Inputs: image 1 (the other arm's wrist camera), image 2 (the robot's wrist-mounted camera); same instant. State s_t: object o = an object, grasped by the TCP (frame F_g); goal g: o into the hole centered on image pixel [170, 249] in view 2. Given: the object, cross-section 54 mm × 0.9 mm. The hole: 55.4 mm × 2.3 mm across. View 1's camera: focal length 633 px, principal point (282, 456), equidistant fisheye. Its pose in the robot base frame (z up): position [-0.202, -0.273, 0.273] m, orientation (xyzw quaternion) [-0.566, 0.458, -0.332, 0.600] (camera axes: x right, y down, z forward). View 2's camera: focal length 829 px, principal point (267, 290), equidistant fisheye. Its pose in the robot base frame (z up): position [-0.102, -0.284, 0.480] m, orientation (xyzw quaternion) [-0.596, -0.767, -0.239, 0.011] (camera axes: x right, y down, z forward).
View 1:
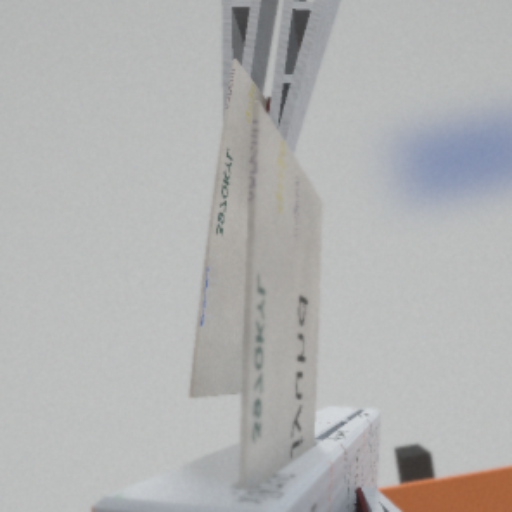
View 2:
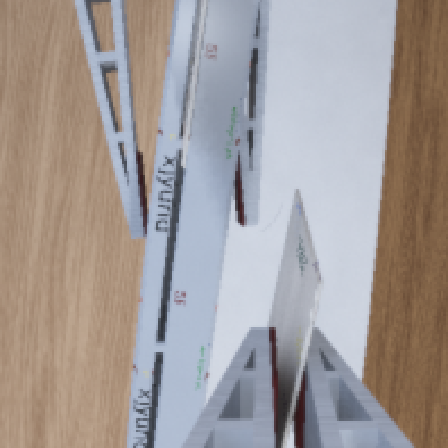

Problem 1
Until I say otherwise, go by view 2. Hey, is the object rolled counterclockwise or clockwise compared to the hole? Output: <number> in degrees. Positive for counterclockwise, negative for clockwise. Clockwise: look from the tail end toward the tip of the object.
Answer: -3
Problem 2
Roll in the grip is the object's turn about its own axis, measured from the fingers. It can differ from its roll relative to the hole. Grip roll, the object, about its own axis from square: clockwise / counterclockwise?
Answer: Clockwise
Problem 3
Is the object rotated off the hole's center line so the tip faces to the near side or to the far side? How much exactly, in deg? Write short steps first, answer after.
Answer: If it were straight, the object would be seen about 18° from end-on
It's seen about 17° from end-on
Its tail end leans 18 - 17 = 1° to the near side, so its tip points to the far side
Final answer: Far side, 1°
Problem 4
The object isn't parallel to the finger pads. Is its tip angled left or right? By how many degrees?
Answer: 0°
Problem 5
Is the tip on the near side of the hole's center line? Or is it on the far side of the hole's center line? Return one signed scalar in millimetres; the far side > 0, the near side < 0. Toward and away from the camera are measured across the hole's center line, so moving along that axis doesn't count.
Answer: 12.5
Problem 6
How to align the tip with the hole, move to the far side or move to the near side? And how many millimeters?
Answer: Near side, 12.5 mm
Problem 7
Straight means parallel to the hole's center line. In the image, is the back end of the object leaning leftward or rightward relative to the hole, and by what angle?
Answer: Leftward, 5°
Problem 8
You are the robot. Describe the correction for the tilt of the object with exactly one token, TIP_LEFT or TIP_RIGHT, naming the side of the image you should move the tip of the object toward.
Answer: TIP_LEFT
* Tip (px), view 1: (229, 394)
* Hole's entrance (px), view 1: (332, 428)
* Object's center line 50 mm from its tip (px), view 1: (250, 216)
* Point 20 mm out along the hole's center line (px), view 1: (335, 351)
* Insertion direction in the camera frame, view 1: [-0.03, 0.99, 0.14]
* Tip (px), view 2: (277, 285)
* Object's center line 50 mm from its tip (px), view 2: (282, 353)
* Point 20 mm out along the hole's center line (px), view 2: (169, 269)
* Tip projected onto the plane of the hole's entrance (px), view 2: (274, 277)
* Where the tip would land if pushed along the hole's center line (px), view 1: (228, 421)
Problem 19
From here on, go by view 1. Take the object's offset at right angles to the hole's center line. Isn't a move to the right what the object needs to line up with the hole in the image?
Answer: Yes
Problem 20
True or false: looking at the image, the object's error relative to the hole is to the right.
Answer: False
